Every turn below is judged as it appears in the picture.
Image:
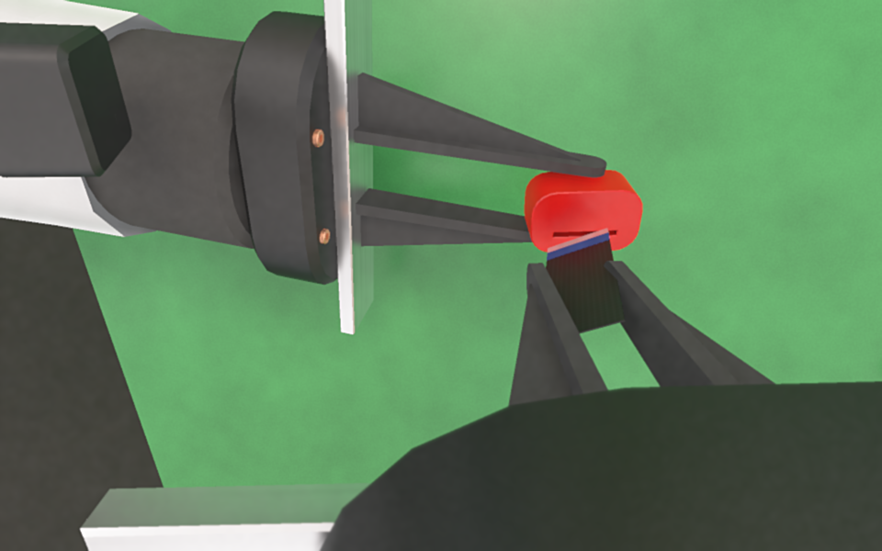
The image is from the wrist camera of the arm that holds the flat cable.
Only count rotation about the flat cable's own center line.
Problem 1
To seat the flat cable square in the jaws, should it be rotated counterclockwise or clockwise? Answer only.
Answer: Clockwise
